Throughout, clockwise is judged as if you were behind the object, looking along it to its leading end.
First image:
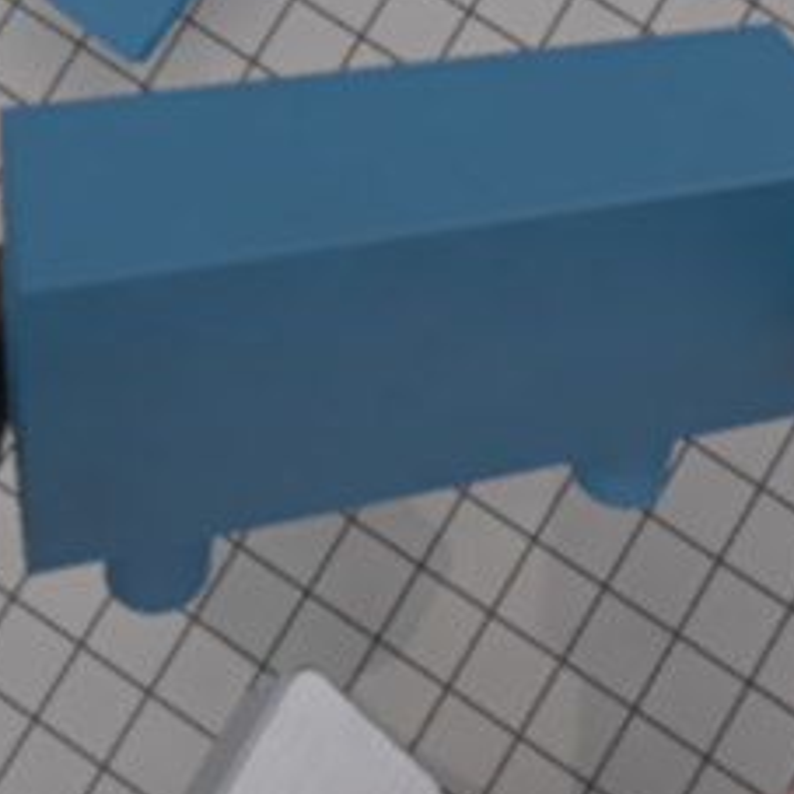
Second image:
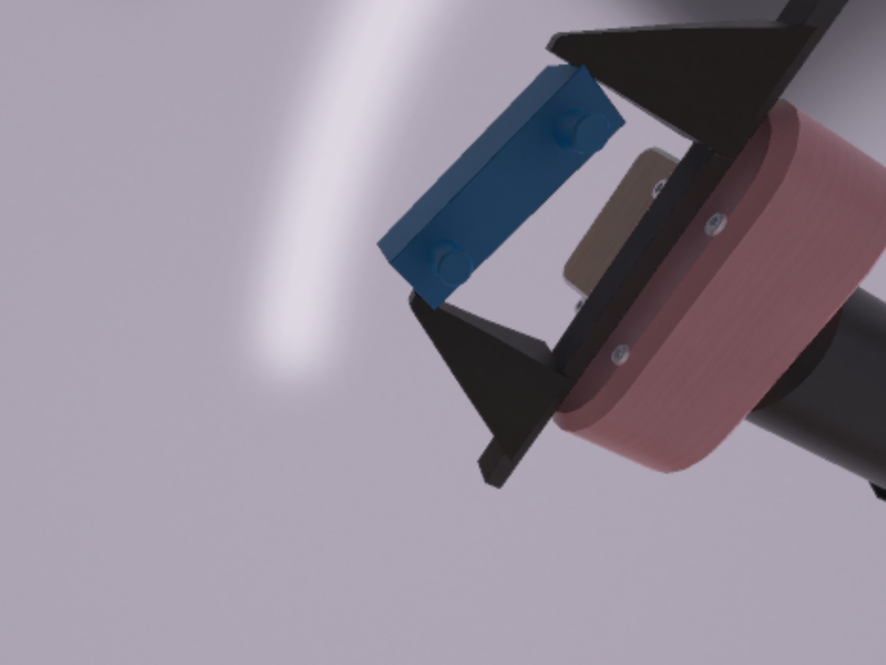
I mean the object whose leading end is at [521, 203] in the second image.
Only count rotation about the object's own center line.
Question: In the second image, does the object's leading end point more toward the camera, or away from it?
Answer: Toward

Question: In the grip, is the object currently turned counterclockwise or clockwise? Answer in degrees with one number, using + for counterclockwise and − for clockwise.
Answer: 19

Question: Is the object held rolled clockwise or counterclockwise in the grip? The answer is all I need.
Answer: Counterclockwise
